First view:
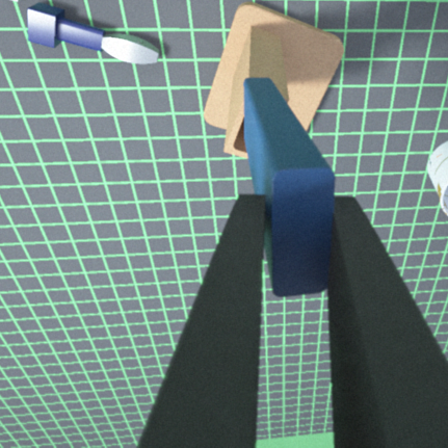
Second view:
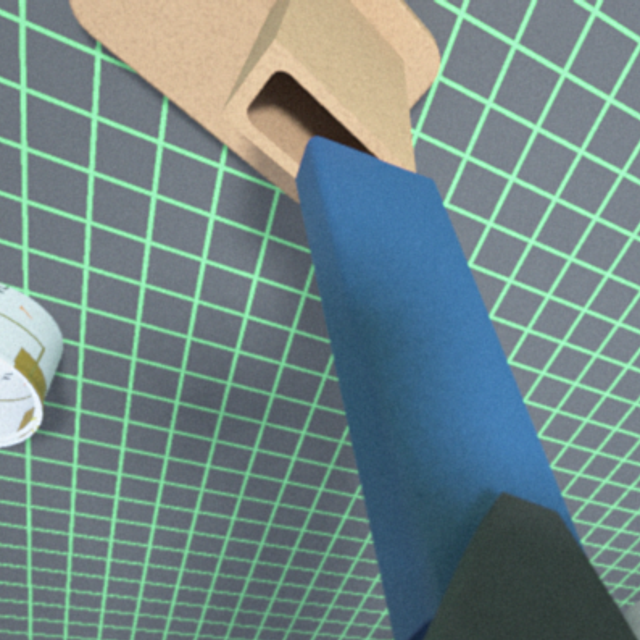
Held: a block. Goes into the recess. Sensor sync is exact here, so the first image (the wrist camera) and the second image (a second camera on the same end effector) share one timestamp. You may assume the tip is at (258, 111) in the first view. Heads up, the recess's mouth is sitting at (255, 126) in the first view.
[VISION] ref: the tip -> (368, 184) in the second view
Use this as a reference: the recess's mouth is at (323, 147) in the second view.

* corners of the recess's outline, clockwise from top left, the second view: (279, 63), (397, 176), (359, 217), (241, 115)

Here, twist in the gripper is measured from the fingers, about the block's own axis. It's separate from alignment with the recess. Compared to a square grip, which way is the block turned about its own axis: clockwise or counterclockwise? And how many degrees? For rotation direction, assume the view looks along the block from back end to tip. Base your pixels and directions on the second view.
counterclockwise, 1°

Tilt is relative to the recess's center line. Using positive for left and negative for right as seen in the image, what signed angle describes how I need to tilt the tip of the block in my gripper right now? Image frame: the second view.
-12°

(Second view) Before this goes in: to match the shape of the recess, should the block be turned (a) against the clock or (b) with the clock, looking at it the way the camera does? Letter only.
b

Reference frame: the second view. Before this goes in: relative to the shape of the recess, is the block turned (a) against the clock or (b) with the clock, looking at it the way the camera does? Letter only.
a

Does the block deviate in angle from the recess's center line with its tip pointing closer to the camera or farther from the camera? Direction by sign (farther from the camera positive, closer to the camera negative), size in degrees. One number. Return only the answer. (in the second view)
-8

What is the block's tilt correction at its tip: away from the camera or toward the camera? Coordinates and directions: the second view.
The tip needs 8° away from the camera.
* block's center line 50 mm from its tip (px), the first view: (274, 157)
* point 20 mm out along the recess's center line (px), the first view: (255, 153)
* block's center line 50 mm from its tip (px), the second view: (429, 379)
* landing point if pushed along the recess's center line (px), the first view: (258, 105)
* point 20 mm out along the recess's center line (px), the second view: (316, 193)
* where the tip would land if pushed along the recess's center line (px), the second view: (368, 174)
